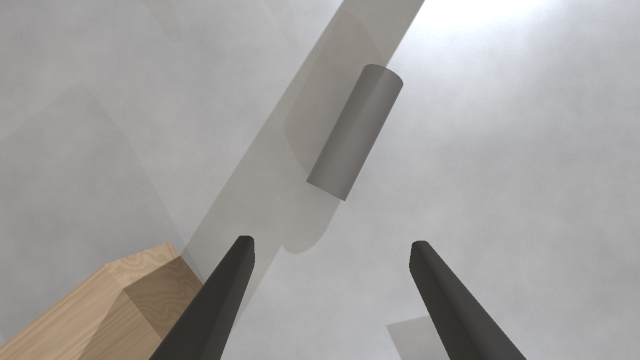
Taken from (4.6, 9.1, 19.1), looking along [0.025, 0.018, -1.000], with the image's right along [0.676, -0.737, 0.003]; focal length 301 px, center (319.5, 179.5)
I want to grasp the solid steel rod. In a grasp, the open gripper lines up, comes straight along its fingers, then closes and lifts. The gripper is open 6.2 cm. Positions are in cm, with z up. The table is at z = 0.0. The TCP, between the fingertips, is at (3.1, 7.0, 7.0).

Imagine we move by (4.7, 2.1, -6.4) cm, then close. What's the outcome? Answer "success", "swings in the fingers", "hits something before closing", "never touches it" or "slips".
success

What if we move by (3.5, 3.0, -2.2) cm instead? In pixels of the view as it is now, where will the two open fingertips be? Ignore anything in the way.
(268, 143) and (398, 147)

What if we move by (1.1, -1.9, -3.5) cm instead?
(311, 245) and (431, 248)

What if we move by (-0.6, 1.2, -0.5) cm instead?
(225, 238) and (375, 242)

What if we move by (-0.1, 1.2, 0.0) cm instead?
(230, 233) and (386, 237)

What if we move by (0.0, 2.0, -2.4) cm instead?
(233, 211) and (363, 215)

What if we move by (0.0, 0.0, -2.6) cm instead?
(266, 239) and (393, 243)

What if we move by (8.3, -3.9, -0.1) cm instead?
(464, 164) and (616, 169)
